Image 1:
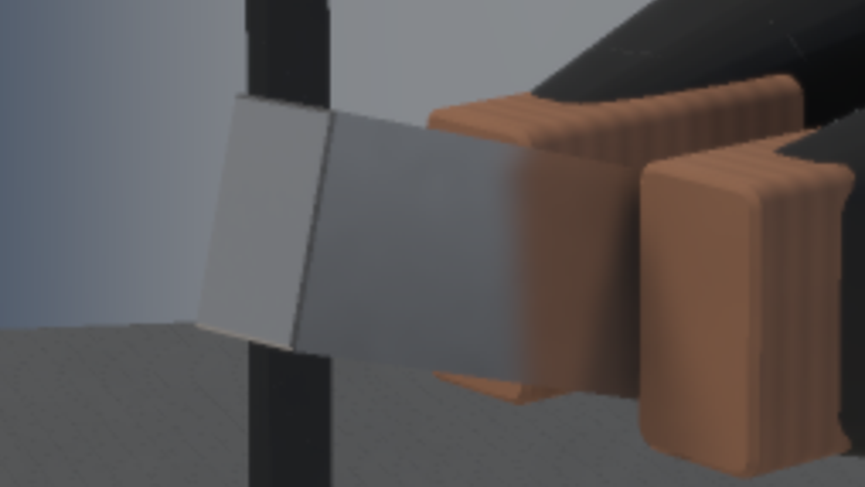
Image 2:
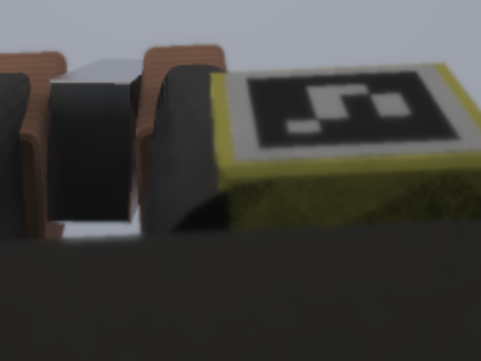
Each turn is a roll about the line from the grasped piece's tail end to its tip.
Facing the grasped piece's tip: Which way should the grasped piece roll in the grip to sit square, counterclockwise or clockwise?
clockwise

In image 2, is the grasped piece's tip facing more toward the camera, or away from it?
away

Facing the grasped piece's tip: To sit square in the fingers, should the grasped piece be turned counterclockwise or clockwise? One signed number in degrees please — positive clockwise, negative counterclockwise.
3

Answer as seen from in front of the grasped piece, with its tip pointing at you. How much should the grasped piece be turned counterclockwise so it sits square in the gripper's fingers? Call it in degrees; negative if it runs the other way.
-3
